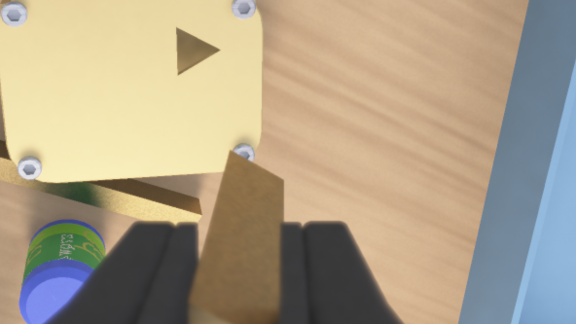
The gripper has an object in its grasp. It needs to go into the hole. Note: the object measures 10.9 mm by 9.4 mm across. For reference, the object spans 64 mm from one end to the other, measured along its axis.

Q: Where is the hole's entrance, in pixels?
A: (191, 51)

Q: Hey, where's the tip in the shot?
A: (248, 179)

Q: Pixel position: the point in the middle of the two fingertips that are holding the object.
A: (239, 287)

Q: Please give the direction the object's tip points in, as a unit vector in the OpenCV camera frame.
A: [0.00, -0.17, 0.99]

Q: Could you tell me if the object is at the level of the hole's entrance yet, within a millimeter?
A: No

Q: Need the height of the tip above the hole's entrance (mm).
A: 78.1

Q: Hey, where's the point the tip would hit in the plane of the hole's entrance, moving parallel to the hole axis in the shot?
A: (203, 46)

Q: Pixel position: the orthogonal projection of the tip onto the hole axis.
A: (229, 187)

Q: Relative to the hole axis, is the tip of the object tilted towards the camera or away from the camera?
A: Away

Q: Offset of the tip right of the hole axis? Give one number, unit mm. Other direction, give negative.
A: +3.4

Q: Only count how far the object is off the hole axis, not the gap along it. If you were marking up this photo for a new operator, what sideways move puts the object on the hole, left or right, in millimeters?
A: Left, 3.4 mm

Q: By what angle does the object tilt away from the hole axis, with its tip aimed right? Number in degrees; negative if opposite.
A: +7

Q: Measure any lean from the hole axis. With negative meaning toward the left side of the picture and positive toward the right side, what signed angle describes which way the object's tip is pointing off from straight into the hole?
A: +7°

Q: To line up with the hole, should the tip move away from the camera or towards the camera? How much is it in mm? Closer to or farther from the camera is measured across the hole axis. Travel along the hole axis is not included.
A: 0.4 mm away

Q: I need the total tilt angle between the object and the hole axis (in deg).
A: 16
